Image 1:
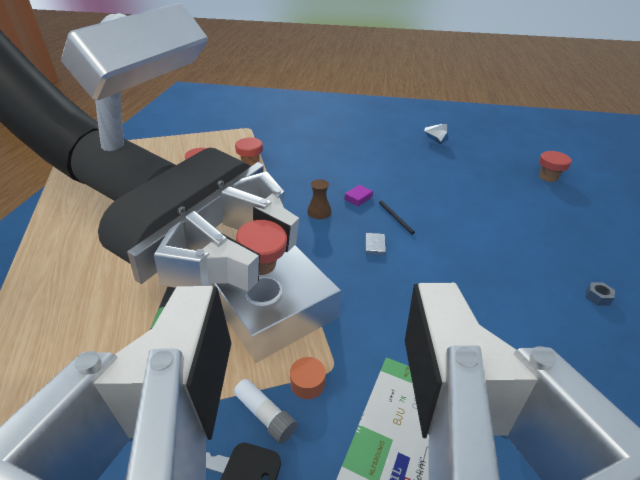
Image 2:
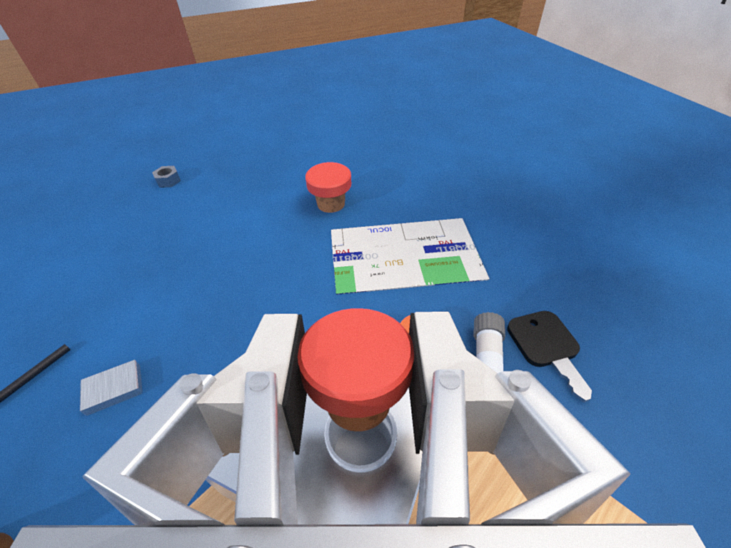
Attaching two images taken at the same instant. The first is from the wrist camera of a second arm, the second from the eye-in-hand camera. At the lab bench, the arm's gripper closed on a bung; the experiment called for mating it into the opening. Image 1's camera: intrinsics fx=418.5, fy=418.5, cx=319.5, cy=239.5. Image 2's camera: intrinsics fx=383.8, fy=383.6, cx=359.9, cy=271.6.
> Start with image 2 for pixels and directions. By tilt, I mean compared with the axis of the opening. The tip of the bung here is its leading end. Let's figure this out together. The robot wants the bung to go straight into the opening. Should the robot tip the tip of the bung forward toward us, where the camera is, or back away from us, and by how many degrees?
Back away from us, 8 degrees.
